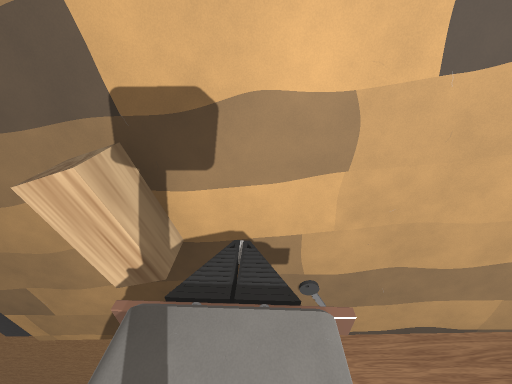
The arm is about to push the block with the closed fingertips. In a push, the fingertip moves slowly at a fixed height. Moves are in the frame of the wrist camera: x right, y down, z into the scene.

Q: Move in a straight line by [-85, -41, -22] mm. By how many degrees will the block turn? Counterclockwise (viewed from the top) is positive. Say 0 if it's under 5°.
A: 27
